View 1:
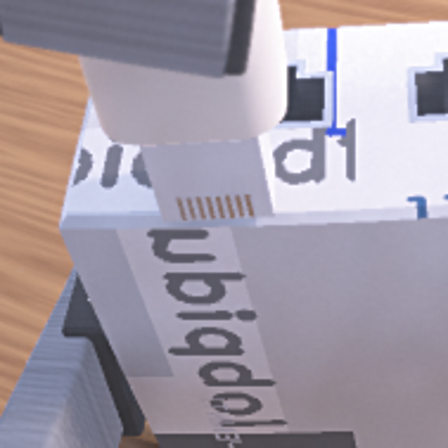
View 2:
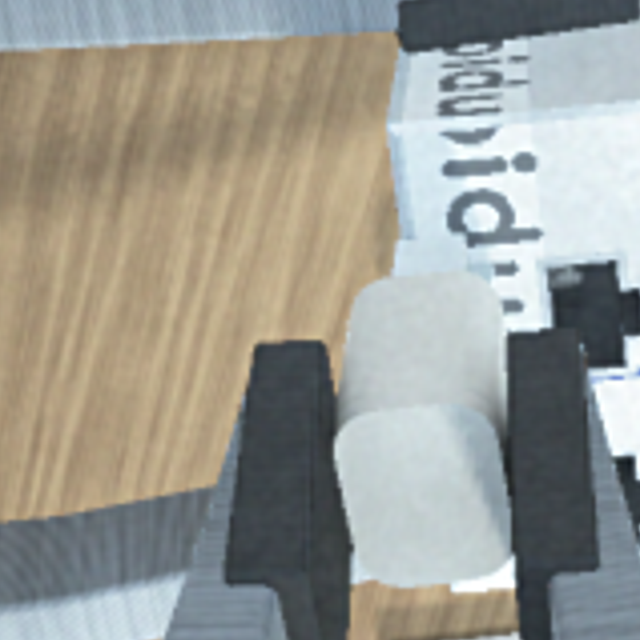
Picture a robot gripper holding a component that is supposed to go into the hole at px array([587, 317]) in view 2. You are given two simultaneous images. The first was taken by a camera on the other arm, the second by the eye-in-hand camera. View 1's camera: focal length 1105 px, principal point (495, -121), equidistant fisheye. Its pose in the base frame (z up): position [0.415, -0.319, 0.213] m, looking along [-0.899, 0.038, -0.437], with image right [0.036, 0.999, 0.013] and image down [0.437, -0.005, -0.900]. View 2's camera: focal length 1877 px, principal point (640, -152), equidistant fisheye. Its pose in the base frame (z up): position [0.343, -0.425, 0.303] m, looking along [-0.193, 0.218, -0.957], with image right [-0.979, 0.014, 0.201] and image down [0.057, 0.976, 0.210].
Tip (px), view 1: (220, 196)
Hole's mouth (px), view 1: (271, 101)
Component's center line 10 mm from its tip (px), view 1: (203, 130)
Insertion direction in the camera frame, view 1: [0.00, 0.83, 0.55]
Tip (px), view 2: (439, 289)
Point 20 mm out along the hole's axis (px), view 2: (596, 413)
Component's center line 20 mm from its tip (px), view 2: (433, 383)
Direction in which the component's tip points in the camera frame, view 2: [-0.07, -0.20, 0.98]
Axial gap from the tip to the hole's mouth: 0 mm
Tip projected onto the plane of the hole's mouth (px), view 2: (439, 288)
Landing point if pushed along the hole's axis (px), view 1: (220, 197)
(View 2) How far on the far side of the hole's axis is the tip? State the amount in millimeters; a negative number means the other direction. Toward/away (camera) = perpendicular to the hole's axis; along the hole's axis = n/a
-3
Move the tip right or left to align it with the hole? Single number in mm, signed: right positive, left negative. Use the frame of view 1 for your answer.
8
